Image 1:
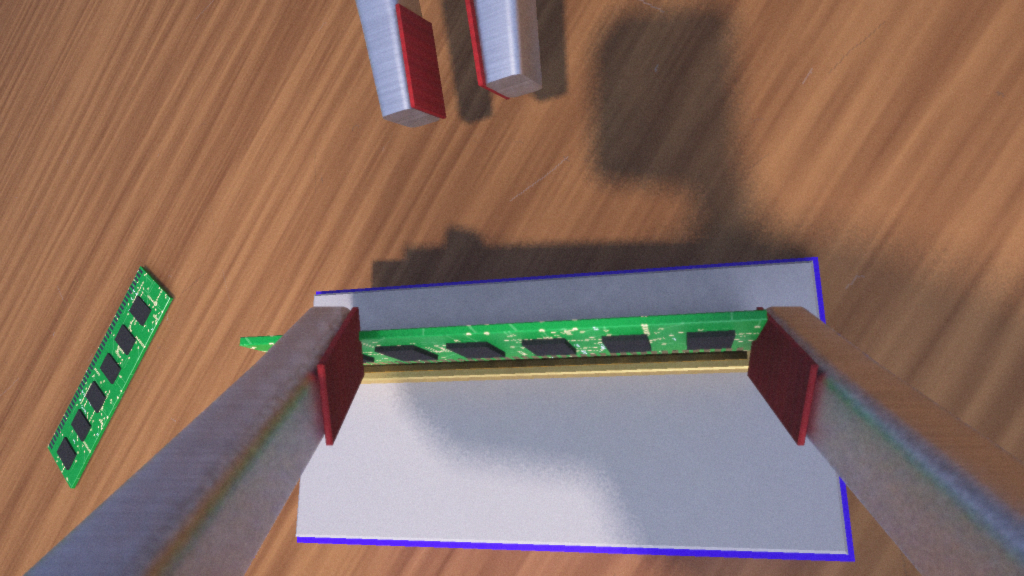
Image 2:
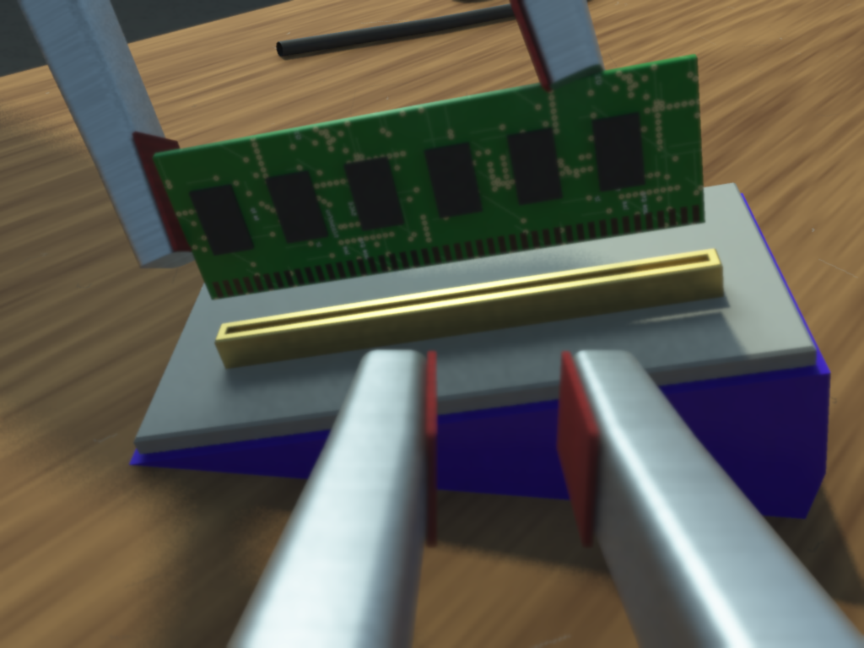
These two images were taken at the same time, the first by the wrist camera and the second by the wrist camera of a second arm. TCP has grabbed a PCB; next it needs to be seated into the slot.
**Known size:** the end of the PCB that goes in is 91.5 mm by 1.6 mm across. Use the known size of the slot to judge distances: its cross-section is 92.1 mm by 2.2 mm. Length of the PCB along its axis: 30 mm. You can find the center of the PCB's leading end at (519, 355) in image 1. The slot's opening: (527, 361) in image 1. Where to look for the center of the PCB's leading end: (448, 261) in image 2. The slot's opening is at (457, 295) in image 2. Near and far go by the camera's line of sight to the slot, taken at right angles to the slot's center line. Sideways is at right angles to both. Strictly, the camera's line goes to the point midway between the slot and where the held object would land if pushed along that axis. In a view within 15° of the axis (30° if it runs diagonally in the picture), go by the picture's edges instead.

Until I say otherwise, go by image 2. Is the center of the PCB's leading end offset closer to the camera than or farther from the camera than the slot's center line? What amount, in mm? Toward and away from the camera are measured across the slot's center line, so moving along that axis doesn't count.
Closer, 0.2 mm
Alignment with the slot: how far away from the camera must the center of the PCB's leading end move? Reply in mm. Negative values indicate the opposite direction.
0.2
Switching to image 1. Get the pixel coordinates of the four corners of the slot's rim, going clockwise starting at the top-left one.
(346, 363), (738, 348), (739, 359), (345, 373)
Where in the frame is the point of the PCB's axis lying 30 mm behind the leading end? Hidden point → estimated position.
(476, 329)
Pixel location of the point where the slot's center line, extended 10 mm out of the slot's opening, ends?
(516, 354)
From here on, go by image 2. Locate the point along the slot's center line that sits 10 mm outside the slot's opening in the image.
(447, 250)
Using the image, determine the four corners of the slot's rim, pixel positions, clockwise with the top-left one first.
(235, 326), (697, 255), (700, 262), (233, 332)
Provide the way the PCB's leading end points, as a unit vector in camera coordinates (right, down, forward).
[0.21, 0.80, 0.56]
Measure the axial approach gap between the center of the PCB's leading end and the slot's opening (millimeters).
7.8 mm
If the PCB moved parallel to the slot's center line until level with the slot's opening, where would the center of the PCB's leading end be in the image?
(456, 296)
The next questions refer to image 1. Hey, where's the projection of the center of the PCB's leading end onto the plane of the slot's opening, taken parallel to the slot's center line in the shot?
(528, 360)
